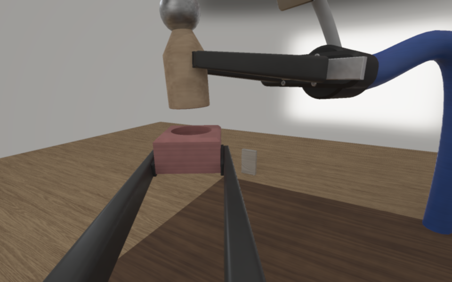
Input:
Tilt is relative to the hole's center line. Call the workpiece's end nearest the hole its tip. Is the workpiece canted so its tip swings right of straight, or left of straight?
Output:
Right

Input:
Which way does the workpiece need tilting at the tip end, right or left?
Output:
Left

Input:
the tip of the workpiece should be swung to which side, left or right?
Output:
left
